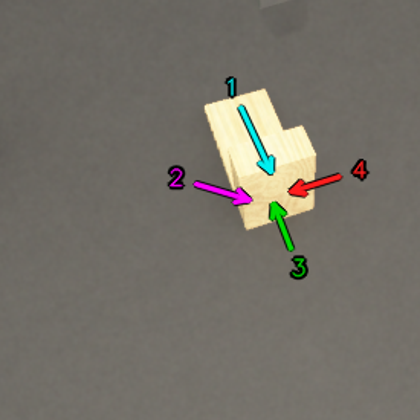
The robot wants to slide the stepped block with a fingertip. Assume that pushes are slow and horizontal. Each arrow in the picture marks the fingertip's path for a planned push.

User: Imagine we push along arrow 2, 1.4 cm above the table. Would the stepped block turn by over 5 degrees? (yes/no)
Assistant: yes
